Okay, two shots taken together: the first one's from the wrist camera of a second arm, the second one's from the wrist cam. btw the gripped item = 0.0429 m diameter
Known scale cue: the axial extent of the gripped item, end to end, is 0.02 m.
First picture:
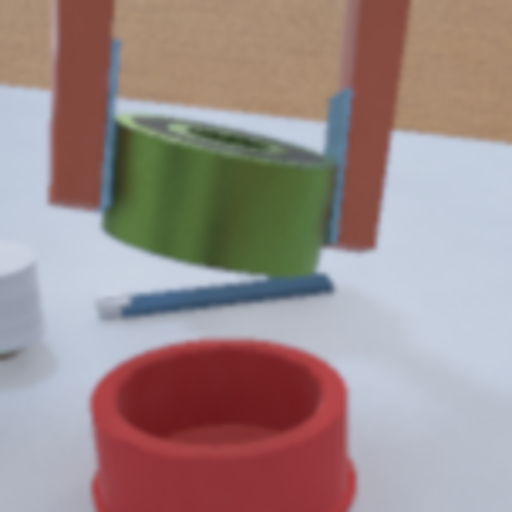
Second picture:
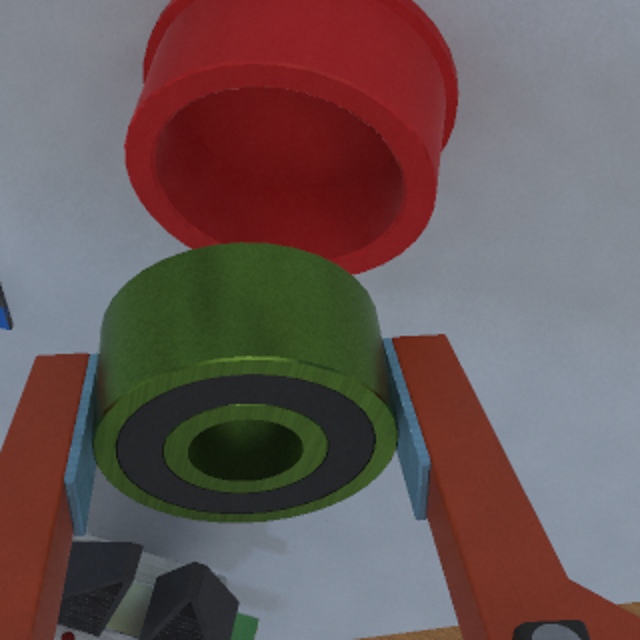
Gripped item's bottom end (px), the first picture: (211, 245)
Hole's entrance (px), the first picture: (220, 392)
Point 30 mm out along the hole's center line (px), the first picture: (211, 255)
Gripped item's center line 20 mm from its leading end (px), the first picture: (228, 139)
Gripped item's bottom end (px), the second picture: (239, 341)
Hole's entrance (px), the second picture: (275, 187)
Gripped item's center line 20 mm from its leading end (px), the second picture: (245, 451)
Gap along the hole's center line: 32.1 mm
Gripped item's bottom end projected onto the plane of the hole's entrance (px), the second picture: (275, 187)
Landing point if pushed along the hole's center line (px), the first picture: (220, 392)
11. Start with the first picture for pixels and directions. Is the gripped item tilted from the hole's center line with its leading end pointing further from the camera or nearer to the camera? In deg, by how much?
Nearer, 9°
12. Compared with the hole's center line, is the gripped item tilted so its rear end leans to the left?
No
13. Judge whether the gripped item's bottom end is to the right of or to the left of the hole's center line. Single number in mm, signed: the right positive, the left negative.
0.0
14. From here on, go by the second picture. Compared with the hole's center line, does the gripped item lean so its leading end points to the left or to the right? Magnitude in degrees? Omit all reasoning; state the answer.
Left, 13°
